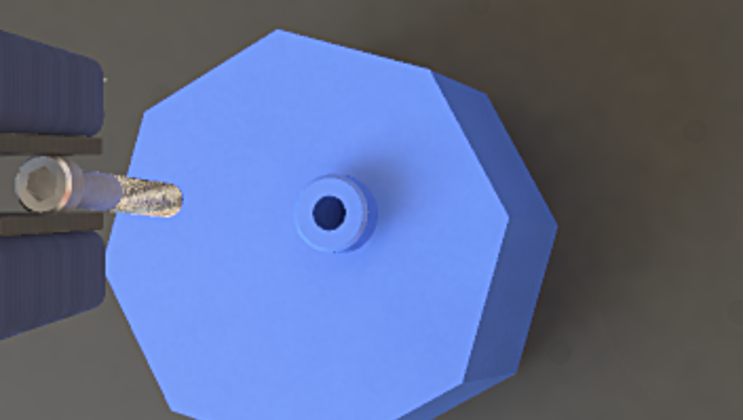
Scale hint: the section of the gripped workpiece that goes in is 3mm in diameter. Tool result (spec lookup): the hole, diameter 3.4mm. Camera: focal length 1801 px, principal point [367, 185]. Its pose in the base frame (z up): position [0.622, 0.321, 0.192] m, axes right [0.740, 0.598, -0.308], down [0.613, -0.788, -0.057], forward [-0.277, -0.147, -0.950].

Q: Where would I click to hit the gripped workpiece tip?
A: [167, 200]
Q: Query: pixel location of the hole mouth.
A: [329, 213]
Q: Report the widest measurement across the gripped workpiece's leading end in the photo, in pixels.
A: 35
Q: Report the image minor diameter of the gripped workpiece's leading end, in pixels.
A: 32
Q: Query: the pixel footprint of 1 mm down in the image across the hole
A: 10.3
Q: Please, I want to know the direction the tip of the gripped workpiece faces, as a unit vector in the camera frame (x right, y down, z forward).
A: [0.31, 0.06, 0.95]
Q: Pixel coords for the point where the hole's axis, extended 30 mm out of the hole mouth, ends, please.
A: [208, 197]
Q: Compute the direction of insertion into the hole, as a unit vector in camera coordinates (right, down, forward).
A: [0.31, 0.06, 0.95]
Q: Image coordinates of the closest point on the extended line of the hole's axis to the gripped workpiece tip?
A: [228, 200]
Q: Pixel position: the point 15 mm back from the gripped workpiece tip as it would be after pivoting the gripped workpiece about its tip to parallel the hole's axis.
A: [87, 190]
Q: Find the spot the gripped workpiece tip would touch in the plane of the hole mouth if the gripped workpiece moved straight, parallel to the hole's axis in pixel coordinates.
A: [275, 213]
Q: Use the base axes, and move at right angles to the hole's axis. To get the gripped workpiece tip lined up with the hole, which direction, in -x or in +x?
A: +x
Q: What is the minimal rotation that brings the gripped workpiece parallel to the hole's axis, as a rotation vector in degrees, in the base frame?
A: [0, 0, 0]
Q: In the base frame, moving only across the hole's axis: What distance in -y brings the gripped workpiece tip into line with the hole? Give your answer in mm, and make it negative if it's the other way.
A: -3
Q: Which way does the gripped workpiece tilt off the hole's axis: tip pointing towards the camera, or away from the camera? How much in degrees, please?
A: 0°
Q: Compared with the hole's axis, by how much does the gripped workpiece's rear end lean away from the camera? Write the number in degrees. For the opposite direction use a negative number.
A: 0
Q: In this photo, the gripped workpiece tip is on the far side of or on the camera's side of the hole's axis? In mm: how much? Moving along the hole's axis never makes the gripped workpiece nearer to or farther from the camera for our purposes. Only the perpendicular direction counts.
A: 6 mm to the far side
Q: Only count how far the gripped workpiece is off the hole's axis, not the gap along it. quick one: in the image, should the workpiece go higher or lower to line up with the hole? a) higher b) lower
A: a
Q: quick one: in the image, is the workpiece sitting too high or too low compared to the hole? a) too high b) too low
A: b
